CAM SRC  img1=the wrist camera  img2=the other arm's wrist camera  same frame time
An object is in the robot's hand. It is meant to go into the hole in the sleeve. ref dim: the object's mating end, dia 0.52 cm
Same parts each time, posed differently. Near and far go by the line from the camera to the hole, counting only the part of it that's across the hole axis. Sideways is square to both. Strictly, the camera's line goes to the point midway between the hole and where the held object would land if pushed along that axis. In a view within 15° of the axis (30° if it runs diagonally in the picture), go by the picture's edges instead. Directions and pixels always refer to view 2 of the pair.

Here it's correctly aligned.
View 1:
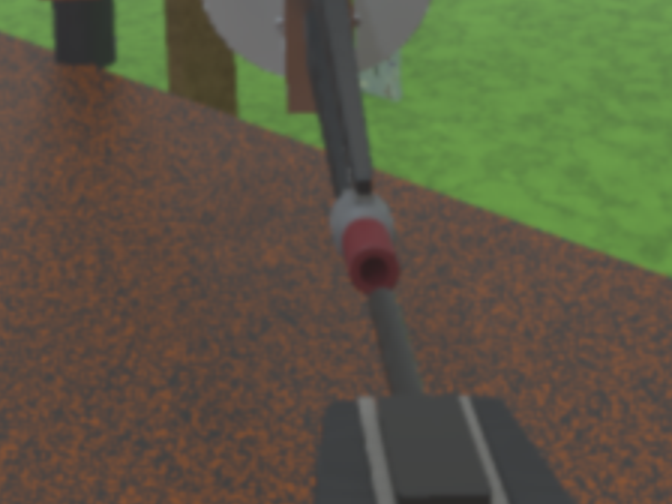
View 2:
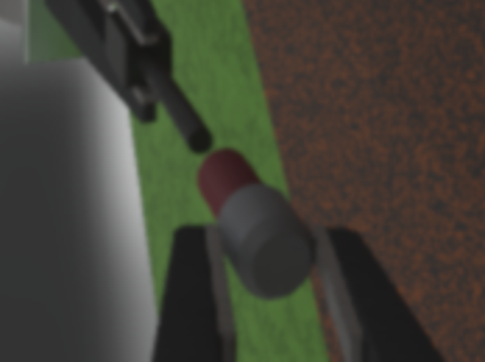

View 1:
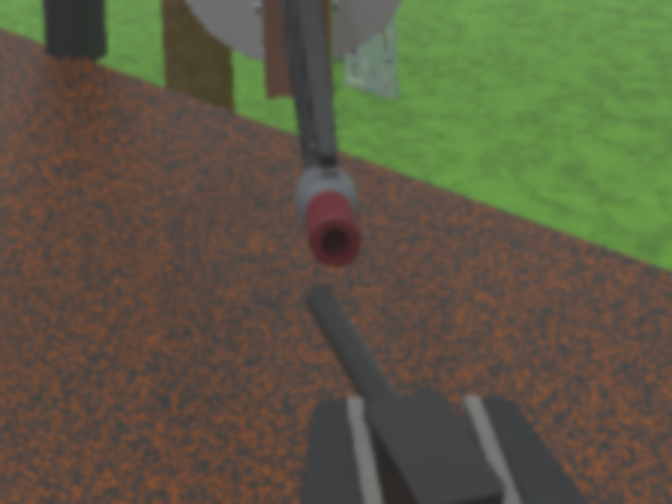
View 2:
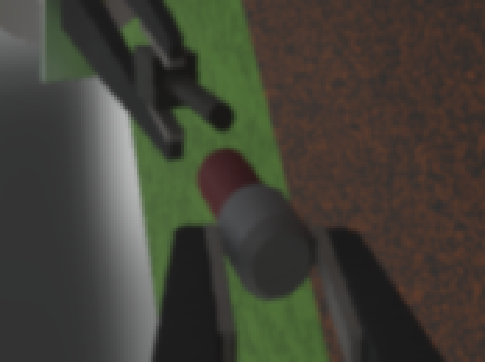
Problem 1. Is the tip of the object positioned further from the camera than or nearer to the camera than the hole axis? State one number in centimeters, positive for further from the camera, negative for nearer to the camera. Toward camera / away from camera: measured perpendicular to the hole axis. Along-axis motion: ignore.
-0.1
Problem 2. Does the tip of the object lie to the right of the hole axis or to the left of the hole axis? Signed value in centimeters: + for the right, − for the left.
+0.6
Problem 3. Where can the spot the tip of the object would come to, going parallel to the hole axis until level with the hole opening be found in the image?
(245, 148)
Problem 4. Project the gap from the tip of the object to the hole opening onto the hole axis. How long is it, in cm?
1.2 cm

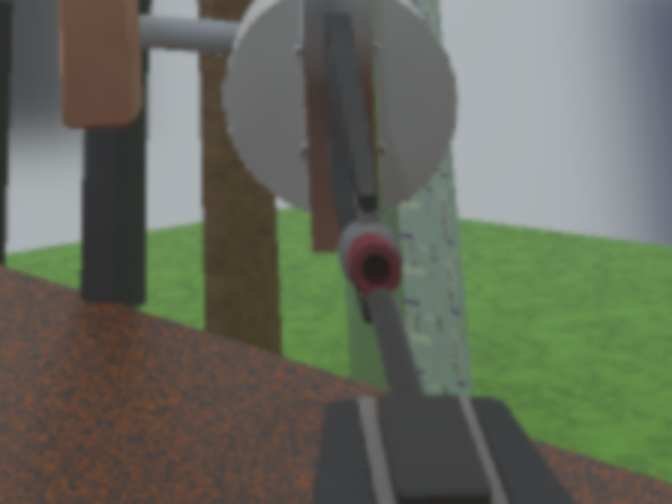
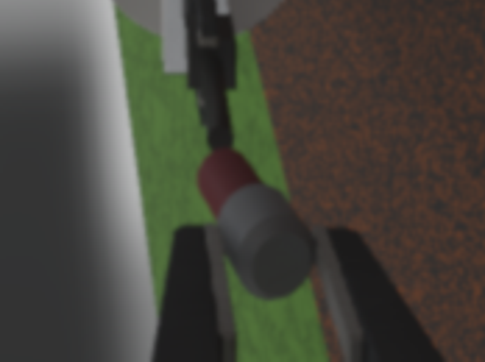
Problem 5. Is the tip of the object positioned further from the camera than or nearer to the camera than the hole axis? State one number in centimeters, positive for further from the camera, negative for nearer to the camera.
+0.2
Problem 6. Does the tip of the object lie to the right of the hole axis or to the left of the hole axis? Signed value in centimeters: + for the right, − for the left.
+0.3
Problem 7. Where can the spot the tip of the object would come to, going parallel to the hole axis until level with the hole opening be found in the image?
(242, 171)
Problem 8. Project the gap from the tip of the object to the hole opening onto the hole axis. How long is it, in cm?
1.1 cm

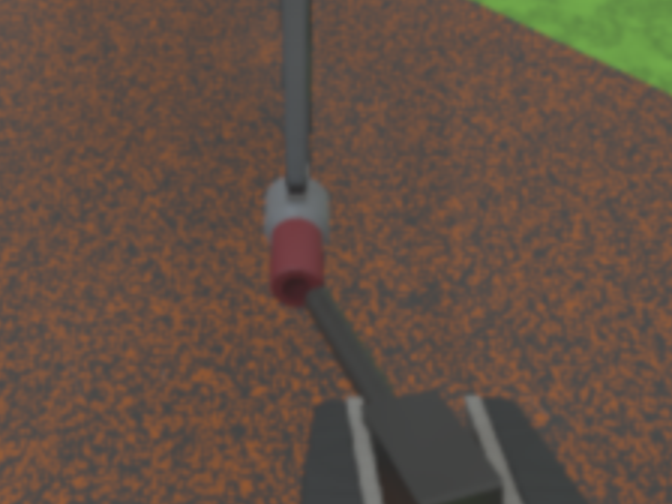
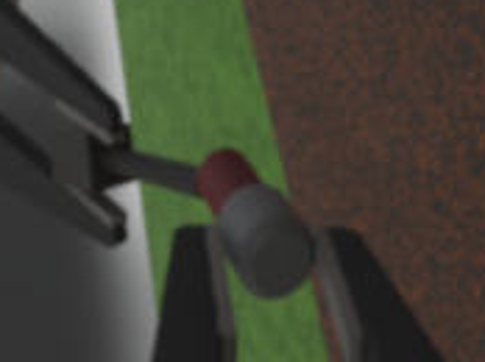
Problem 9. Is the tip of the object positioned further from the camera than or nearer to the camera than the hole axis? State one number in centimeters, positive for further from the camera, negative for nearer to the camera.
+0.3
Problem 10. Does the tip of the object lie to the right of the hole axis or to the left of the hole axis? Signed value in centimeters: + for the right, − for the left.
-0.3
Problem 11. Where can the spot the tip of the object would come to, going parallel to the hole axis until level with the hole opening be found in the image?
(215, 197)
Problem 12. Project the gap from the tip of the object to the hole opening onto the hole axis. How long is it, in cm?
0.4 cm

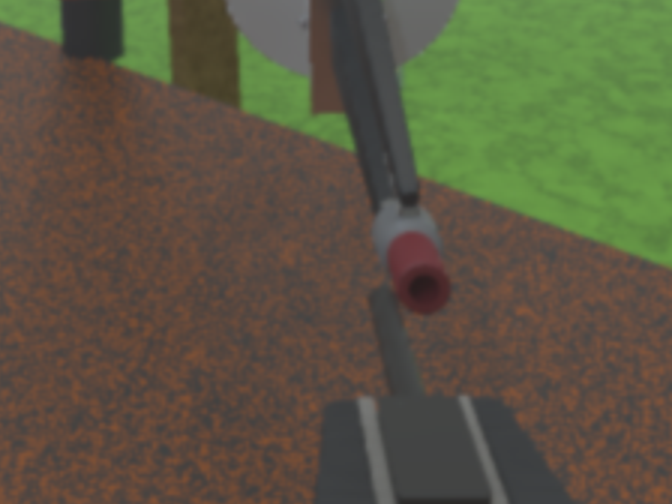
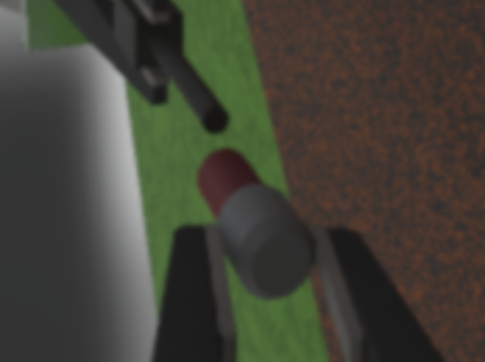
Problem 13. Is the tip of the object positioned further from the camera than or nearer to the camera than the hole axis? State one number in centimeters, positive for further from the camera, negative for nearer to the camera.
-0.7
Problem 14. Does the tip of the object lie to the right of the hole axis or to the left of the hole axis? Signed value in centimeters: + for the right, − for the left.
+0.4
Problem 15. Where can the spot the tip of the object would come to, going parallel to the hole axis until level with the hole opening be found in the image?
(222, 129)
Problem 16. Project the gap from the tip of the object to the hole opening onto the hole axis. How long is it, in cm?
0.3 cm
